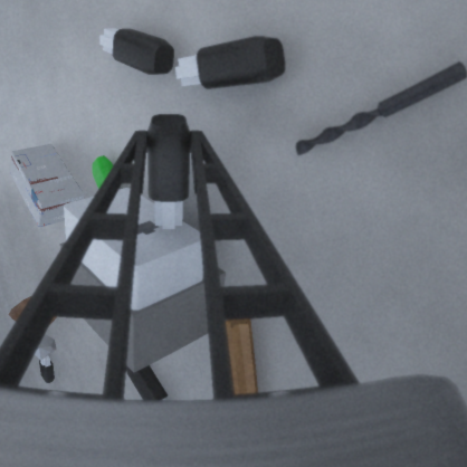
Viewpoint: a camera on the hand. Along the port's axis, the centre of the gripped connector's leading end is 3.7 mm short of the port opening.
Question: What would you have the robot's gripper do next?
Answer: Tilt the gripped connector's rear end 2° right and 8° to the far side, pivoting on its tip. Turn it 38° counterclockwise, as seen from its rear end. Move the gripped connector 10.9 mm left. Then slide it straight in.
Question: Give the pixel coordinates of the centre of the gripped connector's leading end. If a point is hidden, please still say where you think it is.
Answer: x=168, y=221
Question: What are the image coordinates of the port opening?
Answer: x=143, y=227
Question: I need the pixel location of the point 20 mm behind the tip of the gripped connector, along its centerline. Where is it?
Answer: x=168, y=183
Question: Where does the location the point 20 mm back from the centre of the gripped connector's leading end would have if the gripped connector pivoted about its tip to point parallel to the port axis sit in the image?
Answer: x=170, y=180
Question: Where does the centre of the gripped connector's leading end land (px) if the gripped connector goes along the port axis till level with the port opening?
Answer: x=168, y=228
